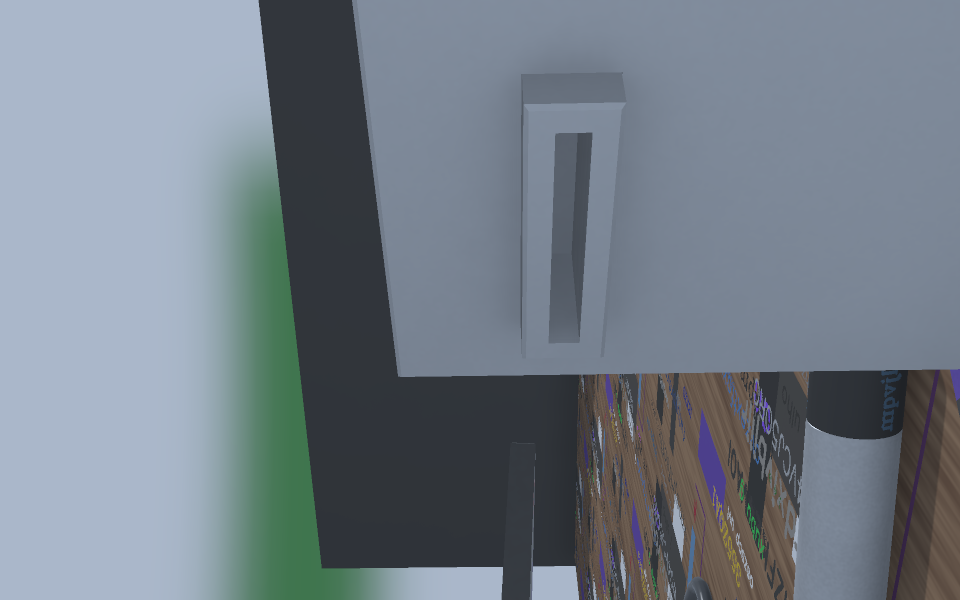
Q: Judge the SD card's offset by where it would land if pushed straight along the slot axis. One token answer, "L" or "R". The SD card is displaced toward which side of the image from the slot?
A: L
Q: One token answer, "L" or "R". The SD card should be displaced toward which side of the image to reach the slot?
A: R
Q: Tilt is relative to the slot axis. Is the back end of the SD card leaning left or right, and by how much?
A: Left, 4°
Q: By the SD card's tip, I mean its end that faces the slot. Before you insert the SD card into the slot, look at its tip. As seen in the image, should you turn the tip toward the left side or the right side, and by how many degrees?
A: The left side, 4 degrees
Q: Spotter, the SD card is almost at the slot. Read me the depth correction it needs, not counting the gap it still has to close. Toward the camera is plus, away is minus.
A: +19.8 mm
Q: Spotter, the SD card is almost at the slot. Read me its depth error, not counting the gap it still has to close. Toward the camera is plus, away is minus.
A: -19.8 mm
